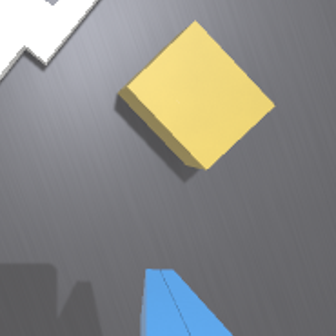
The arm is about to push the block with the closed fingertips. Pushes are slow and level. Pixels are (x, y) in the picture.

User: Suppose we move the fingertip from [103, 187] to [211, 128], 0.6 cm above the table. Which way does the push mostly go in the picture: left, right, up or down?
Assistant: right

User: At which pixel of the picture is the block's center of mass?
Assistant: [190, 98]

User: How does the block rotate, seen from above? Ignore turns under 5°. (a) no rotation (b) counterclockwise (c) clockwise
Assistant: b
